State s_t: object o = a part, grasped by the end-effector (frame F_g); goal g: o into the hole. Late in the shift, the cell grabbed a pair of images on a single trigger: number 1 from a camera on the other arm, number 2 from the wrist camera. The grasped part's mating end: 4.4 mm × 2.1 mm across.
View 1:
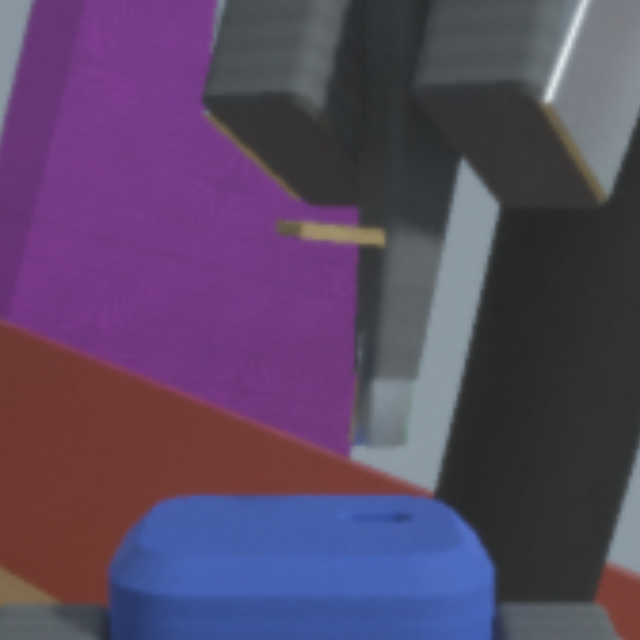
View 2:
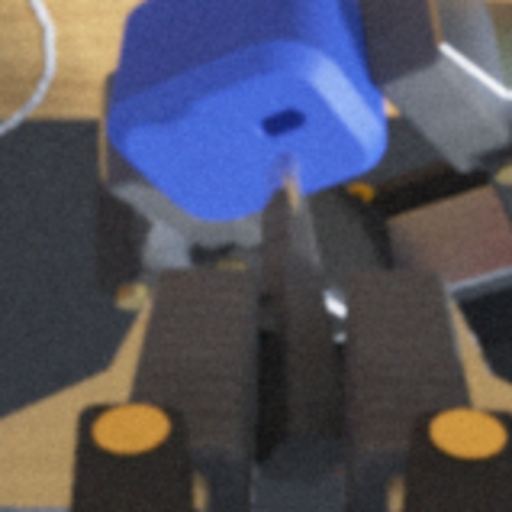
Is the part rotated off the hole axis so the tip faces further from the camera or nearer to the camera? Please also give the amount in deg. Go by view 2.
further, 3°

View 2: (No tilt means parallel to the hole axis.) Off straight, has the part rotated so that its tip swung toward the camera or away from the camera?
Away from the camera
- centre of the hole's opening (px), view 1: [375, 515]
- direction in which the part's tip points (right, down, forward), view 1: [-0.10, 0.97, 0.21]
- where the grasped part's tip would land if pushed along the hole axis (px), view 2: [282, 124]
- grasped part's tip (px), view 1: [377, 443]
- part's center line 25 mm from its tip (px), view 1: [420, 69]

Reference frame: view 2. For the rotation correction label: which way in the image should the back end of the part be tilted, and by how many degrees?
Left, 5°
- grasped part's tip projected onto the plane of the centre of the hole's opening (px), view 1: [376, 516]
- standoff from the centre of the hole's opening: 5.2 mm
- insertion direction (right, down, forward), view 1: [0.00, 0.98, 0.21]
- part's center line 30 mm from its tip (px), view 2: [305, 455]
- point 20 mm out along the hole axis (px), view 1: [378, 225]
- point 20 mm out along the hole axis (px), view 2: [275, 298]
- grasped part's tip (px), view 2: [280, 165]
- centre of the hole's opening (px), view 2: [281, 124]

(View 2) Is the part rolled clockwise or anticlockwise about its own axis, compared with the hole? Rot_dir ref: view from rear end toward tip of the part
anticlockwise

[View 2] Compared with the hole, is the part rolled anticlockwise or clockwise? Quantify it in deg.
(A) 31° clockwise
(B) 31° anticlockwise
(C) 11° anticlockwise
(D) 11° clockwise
B
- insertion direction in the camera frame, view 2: [0.00, -0.78, 0.63]

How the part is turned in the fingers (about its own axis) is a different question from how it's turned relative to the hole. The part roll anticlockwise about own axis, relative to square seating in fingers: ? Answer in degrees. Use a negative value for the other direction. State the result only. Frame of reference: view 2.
-28

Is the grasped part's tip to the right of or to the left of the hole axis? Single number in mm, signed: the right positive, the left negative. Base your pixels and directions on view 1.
0.1
